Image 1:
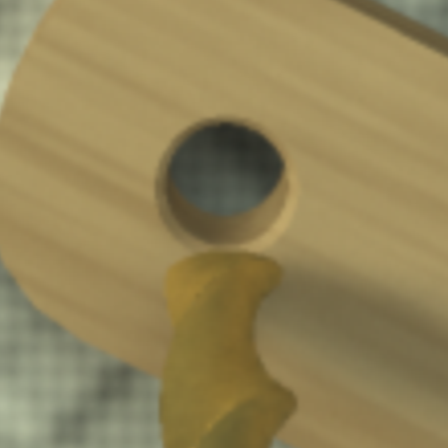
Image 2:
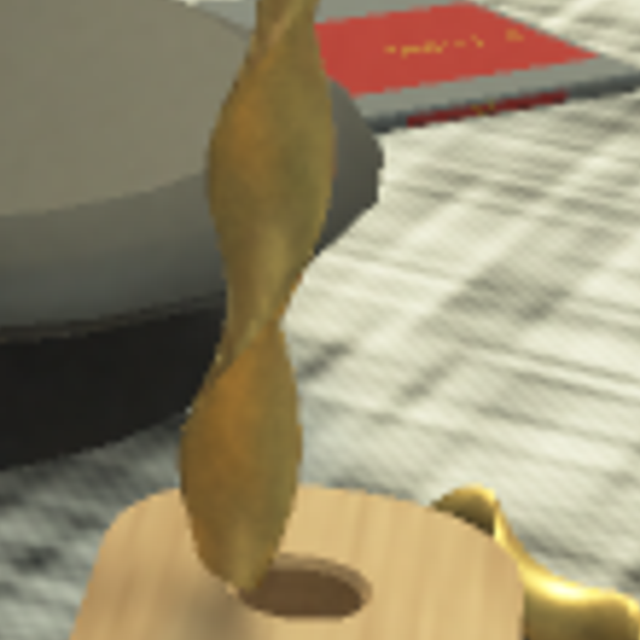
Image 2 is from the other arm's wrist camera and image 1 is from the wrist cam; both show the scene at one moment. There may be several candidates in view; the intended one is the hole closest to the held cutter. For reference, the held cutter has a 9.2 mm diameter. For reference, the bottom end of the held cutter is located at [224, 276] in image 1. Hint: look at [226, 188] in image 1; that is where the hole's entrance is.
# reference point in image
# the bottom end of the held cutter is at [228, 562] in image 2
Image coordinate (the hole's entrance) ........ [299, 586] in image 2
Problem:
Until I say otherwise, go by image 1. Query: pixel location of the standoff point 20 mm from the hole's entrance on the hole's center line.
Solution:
[227, 284]
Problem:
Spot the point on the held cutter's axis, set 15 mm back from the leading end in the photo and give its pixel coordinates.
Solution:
[226, 356]
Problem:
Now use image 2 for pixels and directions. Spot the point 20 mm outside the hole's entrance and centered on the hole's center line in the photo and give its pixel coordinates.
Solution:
[325, 343]
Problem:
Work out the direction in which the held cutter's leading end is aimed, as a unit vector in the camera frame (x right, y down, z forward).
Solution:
[-0.09, 0.92, 0.39]
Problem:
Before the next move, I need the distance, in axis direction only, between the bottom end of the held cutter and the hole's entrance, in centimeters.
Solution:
0.25
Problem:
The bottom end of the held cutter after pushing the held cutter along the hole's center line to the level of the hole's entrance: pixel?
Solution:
[225, 592]
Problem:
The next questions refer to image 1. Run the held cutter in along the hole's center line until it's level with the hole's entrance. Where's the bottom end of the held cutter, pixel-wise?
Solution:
[224, 264]
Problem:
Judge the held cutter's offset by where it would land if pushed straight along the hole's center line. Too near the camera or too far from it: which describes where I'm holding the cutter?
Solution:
Too far from it.
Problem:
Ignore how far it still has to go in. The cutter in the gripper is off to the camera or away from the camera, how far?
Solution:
Away from the camera, 6.0 mm.
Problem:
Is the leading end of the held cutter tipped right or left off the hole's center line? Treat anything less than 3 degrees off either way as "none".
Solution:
none
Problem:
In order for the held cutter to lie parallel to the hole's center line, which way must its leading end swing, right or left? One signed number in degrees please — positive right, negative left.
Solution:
1
